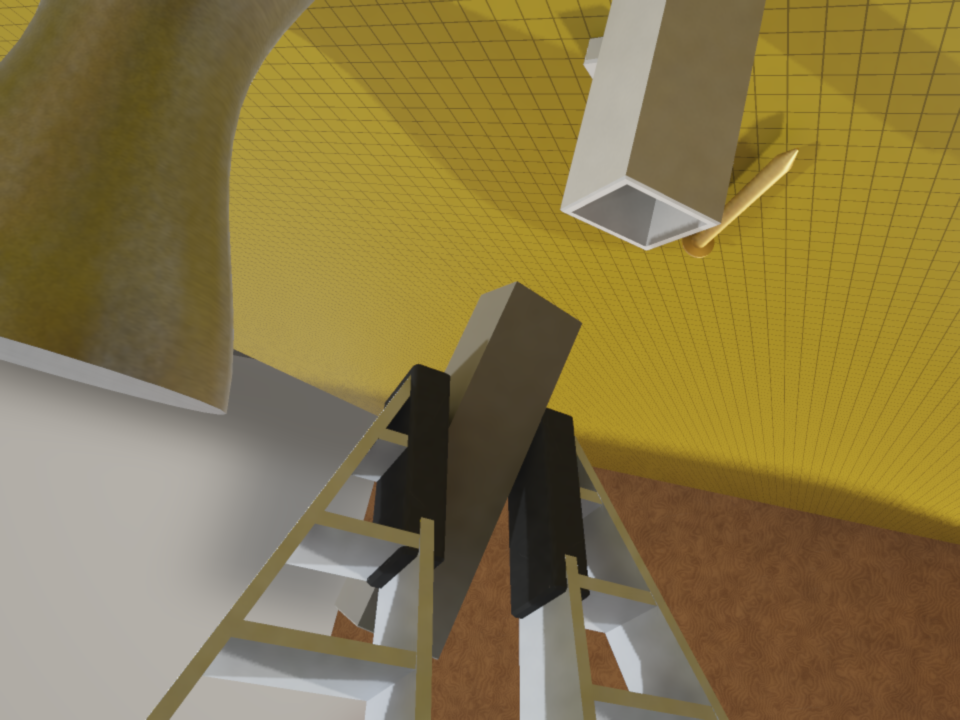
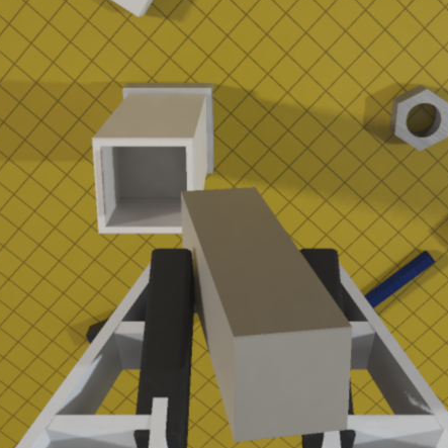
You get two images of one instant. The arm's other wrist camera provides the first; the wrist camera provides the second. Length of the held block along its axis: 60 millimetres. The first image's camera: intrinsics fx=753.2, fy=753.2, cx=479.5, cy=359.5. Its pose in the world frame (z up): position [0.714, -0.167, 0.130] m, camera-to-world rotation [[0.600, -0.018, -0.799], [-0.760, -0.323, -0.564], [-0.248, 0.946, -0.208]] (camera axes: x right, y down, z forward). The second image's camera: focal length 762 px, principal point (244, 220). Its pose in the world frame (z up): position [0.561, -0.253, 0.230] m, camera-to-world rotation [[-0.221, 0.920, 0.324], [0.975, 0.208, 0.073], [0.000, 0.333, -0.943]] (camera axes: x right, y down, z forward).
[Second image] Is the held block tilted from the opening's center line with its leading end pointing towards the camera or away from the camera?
away
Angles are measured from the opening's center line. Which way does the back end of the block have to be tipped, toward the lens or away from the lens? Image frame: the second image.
Away from the lens
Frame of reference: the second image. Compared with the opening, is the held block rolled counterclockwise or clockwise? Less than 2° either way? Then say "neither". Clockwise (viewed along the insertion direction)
neither
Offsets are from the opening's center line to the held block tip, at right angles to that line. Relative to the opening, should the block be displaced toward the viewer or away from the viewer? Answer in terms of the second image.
Away from the viewer
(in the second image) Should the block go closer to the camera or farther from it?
Farther
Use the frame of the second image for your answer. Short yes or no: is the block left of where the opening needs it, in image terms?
No
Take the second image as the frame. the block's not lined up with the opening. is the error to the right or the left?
to the right
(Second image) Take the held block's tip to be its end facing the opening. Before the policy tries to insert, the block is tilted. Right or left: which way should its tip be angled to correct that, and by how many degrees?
Right, 9.9 degrees
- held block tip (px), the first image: (530, 307)
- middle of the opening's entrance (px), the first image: (637, 217)
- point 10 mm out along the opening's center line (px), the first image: (626, 264)
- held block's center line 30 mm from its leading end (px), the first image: (462, 459)
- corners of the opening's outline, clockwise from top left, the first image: (570, 212), (626, 183), (707, 224), (645, 246)
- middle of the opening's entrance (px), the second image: (144, 187)
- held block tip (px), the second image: (218, 224)
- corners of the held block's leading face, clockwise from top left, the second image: (180, 190), (255, 186), (255, 256), (182, 261)
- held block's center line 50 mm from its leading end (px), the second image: (274, 345)
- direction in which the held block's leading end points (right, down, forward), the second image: [-0.18, -0.32, 0.93]
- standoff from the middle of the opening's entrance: 25 mm
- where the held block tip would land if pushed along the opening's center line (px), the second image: (222, 186)
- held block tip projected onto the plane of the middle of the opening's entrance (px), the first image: (562, 182)
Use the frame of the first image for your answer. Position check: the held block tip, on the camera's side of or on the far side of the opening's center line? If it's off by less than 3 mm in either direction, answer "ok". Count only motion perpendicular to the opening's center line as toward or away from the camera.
camera's side
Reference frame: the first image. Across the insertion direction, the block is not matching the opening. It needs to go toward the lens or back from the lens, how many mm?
Back from the lens, 8 mm.
